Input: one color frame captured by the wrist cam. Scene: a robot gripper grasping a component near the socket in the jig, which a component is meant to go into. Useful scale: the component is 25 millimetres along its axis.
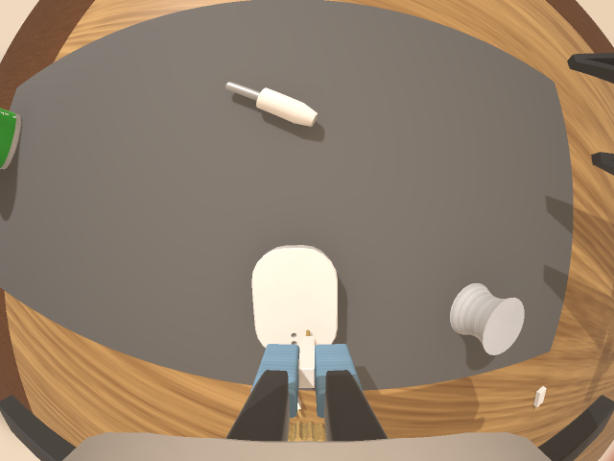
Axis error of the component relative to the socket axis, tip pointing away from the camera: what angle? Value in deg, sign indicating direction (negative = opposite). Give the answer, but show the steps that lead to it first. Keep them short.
If it were straight, the component would be seen about 26° from end-on
It's seen about 31° from end-on
Its back end leans 31 - 26 = 5° further from the camera, so its tip points nearer to the camera
Answer: -5
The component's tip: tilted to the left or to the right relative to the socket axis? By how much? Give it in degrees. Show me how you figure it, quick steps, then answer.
Tip at [307, 335]
20 mm back along its center line: [306, 368]
If it were straight, that would be at [308, 363]
The difference has a component of 1.3 px to the left
At about 3.36 px/mm, that's 1.3 / 3.36 = 0.4 mm
Its back end leans asin(0.4 / 20) = 1° that way, so its tip points to the right
Answer: right, 1°
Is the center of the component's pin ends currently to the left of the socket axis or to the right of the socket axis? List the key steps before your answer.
Tip at [307, 335], socket at [294, 339]
Gap along the axis ≈ 1.2 mm
Pushed straight in, it lands at [307, 334]
Its miss has a component of 13.4 px to the right
Scale that way ≈ 2.66 px/mm
Offset = 13.4 / 2.66 = 5.0 mm
Answer: right
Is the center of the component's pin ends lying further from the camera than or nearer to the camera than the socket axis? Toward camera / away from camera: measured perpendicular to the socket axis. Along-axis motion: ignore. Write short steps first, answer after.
Tip at [307, 335], socket at [294, 339]
Gap along the axis ≈ 1.2 mm
Pushed straight in, it lands at [307, 334]
Its miss has a component of 6.3 px nearer to the camera
Scale that way ≈ 2.32 px/mm
Offset = 6.3 / 2.32 = 2.7 mm
Answer: nearer
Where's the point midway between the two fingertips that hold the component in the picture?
[306, 355]
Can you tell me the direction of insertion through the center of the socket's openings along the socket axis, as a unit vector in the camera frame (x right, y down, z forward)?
[-0.01, -0.03, 1.00]
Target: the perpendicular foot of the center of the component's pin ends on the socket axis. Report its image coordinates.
[294, 341]
